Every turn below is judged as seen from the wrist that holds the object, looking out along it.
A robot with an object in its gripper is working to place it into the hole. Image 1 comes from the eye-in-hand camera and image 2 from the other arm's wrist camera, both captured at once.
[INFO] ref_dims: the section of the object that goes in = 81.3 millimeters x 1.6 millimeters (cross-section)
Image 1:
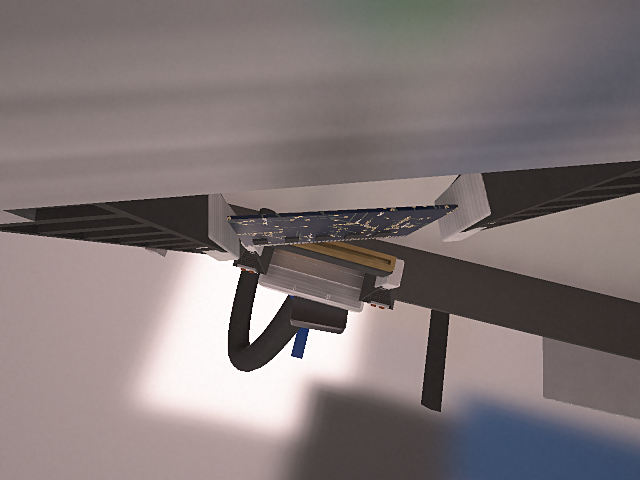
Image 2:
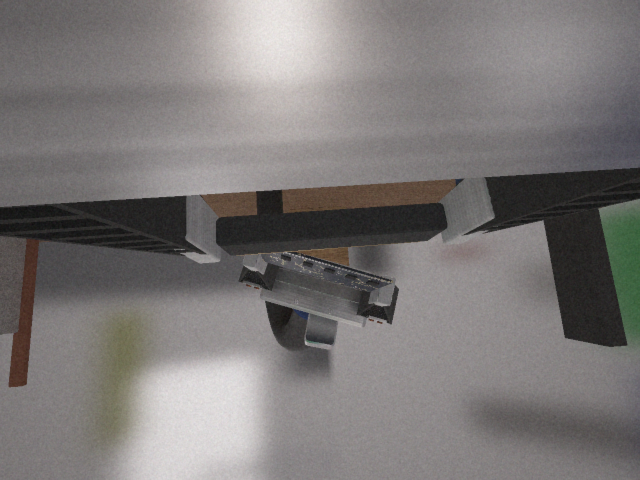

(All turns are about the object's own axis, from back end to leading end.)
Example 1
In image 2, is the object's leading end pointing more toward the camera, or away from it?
toward
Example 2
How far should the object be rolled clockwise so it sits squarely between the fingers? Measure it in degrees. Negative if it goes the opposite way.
0
